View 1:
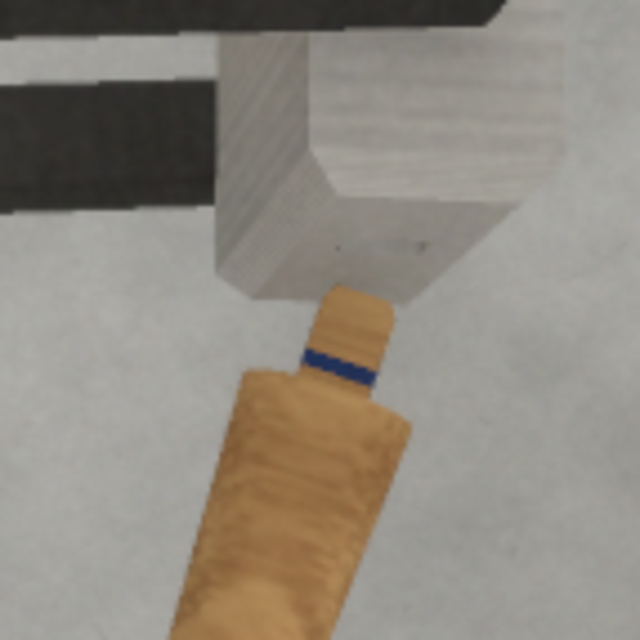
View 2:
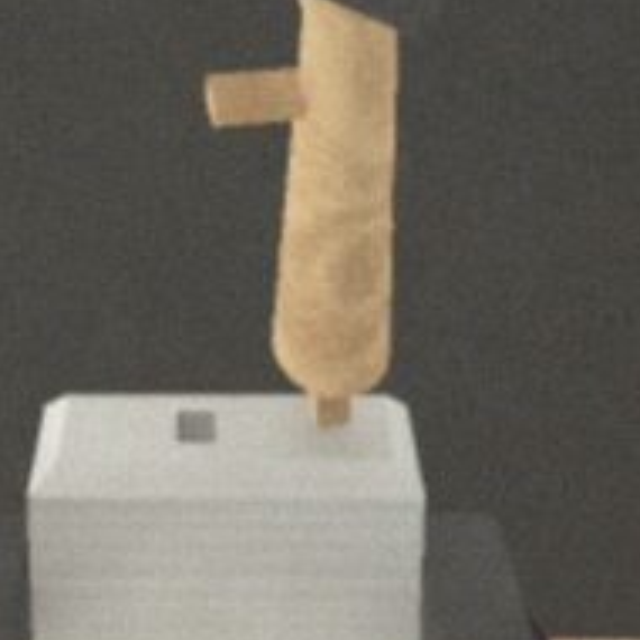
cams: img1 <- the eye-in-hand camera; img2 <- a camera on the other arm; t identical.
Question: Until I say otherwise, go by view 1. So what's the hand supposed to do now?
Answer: Tilt the held part's rear end 18.3° right and 4.1° away from the camera, pivoting on its tip. Twist it 8.3° clockwise, as seen from its rear end. Move the held part 1.3 mm right and 9.9 mm towards the camera. Then guide it straight in.

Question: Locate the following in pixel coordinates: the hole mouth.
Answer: x=383, y=246

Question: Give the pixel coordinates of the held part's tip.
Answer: x=362, y=298

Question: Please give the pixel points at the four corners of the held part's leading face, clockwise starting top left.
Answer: x=336, y=284, x=391, y=302, x=388, y=311, x=333, y=293

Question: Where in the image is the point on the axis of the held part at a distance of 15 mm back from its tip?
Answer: x=287, y=519

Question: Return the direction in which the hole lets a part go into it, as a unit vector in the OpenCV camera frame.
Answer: [0.02, -0.98, 0.20]

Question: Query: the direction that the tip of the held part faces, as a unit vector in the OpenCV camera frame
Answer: [0.33, -0.92, 0.22]

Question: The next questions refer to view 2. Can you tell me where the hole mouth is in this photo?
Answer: x=197, y=426

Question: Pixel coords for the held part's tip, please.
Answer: x=326, y=410

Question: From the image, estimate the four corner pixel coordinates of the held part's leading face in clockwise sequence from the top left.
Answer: x=308, y=394, x=335, y=392, x=344, y=426, x=317, y=429

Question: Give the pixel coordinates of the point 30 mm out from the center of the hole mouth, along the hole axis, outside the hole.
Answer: x=195, y=49

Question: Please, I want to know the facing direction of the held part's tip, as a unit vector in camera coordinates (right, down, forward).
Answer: [-0.01, 0.81, 0.59]

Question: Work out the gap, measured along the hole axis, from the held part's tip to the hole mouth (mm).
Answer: 0.8 mm

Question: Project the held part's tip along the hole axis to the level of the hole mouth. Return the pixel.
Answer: x=326, y=419

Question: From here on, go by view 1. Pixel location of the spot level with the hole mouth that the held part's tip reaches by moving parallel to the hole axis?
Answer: x=362, y=286

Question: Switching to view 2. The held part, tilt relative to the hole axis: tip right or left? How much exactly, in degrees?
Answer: Left, 0.9°

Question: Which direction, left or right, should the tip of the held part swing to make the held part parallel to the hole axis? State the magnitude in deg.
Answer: Right, 0.9°
